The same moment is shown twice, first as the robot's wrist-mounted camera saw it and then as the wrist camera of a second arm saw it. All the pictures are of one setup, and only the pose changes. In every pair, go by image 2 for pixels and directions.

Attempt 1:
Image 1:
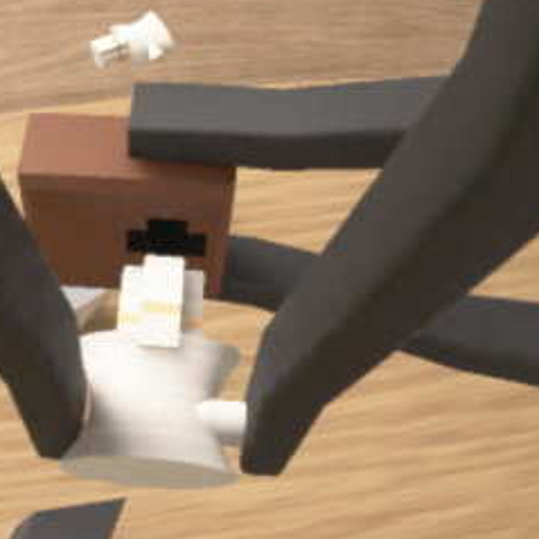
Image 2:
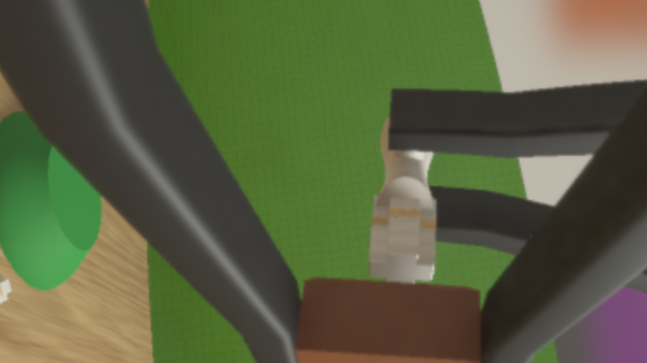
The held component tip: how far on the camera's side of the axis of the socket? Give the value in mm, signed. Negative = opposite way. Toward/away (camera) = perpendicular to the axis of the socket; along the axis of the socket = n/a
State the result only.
0.0
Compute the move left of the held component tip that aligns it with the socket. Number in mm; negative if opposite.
0.0
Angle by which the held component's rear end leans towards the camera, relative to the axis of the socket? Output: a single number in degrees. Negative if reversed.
0.0
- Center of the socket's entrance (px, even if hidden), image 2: [399, 303]

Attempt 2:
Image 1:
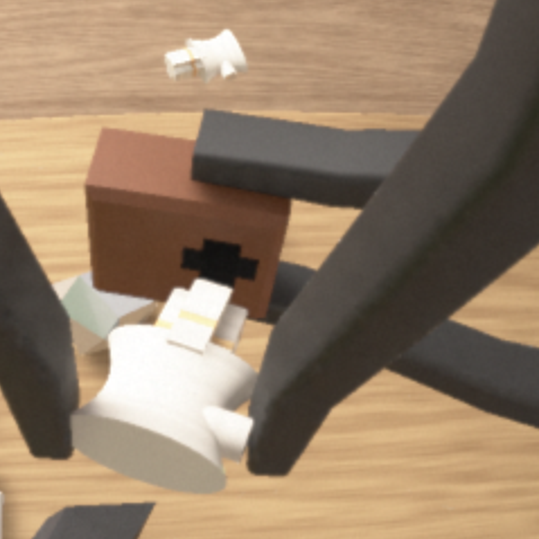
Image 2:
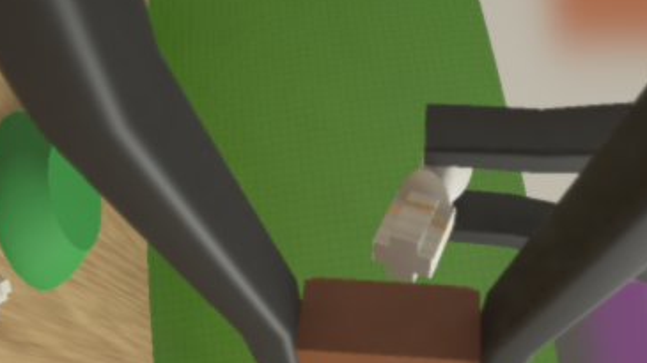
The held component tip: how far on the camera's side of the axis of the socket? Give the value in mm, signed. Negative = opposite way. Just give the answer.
-0.3
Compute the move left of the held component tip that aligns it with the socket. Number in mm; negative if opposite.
0.0
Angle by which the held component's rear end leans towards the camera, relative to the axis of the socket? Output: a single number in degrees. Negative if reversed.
-10.5
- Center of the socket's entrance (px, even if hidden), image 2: [399, 303]
